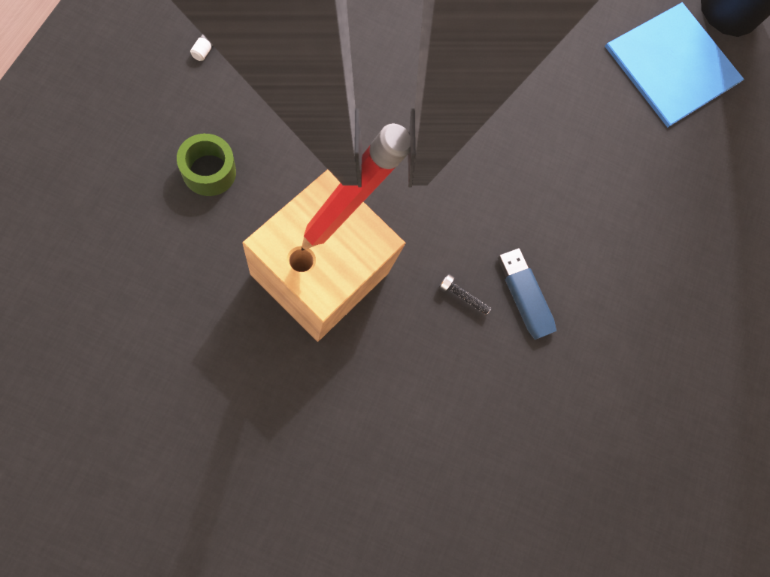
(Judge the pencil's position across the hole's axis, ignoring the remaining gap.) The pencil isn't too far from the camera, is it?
Yes, it is.
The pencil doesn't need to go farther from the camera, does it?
No, it doesn't.
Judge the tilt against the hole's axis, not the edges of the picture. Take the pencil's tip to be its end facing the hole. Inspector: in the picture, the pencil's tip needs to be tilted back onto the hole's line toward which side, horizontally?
Right
